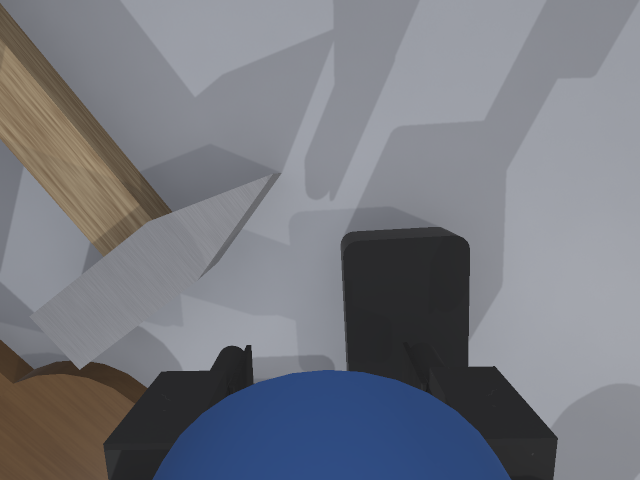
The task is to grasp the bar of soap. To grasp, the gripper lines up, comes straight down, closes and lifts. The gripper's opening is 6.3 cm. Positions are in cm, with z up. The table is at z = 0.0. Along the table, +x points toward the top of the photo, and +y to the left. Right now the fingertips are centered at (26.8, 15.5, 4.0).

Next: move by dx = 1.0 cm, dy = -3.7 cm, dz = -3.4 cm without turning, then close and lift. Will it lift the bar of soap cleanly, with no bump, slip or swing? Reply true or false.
true
